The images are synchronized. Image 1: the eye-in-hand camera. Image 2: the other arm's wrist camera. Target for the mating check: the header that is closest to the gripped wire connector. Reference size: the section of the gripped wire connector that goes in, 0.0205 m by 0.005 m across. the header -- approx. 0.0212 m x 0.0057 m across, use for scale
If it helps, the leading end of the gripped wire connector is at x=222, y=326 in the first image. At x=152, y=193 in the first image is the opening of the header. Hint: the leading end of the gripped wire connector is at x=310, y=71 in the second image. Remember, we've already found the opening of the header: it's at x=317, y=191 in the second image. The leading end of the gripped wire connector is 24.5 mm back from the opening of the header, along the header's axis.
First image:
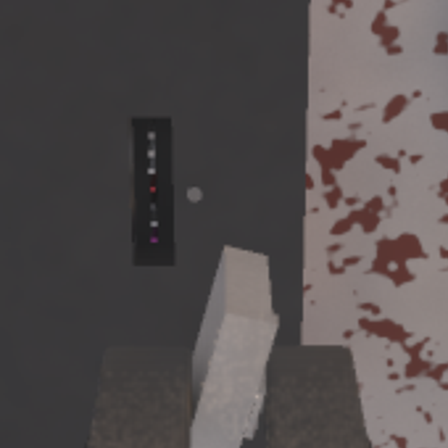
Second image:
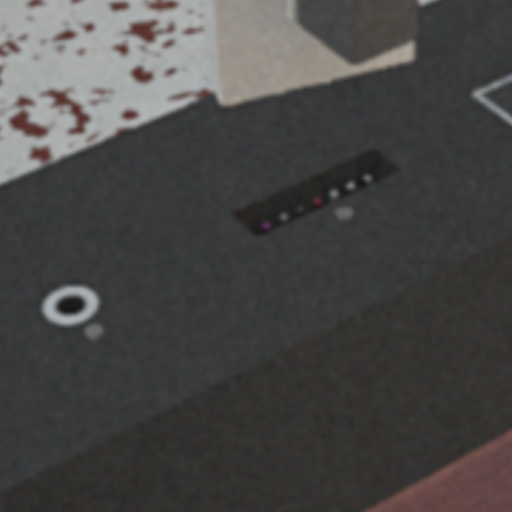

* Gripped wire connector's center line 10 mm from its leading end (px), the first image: x=223, y=369
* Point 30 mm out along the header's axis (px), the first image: x=137, y=296
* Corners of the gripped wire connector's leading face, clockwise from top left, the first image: x=224, y=244, x=267, y=254, x=221, y=404, x=181, y=395
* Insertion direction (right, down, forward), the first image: [0.00, -0.43, 0.90]
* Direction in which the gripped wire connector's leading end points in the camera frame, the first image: [-0.01, -0.43, 0.90]
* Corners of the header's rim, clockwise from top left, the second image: x=231, y=213, x=374, y=147, x=401, y=170, x=256, y=237
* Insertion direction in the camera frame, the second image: [0.07, 0.65, 0.75]
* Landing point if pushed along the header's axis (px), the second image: x=315, y=254
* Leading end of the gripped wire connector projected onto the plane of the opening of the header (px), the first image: x=223, y=240

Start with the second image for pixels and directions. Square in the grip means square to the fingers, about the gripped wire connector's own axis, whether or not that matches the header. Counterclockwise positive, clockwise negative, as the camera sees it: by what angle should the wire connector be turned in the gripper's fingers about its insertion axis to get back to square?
15°

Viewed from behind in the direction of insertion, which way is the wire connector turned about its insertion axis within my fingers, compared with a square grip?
Clockwise

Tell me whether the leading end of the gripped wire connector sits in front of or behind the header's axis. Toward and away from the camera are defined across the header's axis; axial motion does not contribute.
In front

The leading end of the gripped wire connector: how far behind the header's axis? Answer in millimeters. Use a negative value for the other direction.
-12

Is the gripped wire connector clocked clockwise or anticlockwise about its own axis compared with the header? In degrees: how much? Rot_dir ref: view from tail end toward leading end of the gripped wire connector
Clockwise, 15°

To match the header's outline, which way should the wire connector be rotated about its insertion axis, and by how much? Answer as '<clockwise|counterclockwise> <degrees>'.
counterclockwise 15

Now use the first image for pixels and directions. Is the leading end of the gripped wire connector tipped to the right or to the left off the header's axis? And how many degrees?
Left, 1°

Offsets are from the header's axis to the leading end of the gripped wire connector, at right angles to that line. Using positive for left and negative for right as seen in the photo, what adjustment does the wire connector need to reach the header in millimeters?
+10 mm
